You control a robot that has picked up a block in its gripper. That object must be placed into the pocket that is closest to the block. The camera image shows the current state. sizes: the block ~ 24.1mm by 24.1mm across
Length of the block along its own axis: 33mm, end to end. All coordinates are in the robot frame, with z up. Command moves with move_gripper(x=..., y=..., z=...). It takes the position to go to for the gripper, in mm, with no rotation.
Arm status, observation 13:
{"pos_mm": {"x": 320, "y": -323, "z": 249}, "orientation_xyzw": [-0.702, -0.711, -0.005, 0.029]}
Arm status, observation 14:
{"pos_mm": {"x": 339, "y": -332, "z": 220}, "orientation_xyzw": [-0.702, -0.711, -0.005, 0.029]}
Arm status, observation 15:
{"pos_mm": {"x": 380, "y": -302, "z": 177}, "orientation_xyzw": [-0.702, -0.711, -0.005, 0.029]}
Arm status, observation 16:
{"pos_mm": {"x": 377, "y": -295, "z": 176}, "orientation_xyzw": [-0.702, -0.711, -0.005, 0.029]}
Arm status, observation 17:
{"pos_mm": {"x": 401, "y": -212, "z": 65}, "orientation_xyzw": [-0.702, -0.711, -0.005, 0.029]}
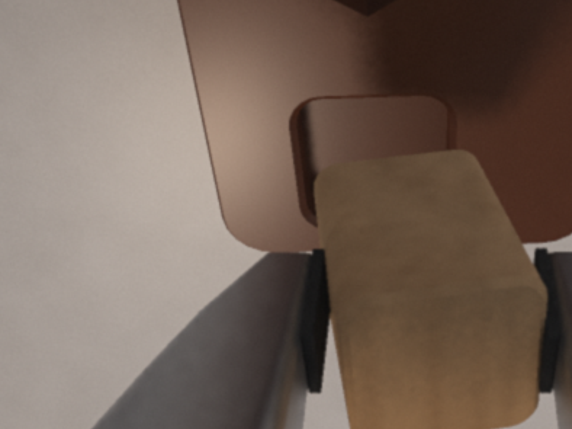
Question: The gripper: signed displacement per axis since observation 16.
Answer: {"x": 24, "y": 83, "z": -111}
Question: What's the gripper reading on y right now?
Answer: -212
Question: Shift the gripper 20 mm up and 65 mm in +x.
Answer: move_gripper(x=466, y=-212, z=85)
